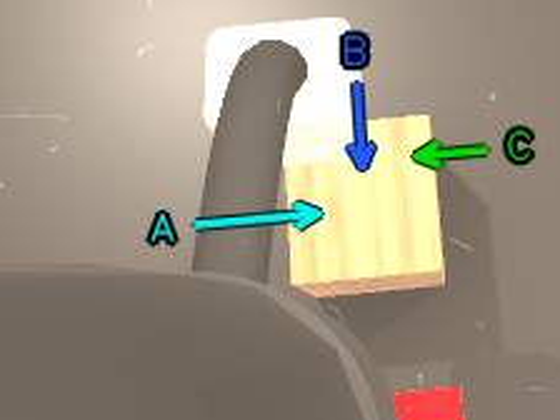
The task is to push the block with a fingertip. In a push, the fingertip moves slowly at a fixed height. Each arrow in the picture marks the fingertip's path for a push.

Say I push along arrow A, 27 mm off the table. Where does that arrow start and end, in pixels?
From (197, 224) to (318, 213)

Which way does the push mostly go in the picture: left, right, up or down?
right

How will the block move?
It slides along with almost no turn.
